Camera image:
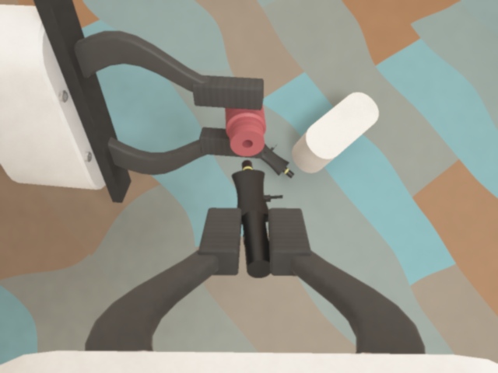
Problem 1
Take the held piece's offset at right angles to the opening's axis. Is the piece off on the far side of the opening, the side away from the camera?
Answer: No
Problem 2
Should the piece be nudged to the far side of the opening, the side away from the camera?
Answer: Yes
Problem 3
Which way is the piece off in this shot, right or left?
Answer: It's off to the left.
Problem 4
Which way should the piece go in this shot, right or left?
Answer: It should go right.
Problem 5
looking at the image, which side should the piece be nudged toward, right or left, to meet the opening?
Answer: right
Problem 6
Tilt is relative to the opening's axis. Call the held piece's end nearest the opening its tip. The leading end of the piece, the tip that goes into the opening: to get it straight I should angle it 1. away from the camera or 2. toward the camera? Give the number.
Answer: 2
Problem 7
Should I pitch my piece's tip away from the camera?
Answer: No.
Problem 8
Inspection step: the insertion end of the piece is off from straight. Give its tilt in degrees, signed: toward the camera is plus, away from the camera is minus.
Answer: -11°
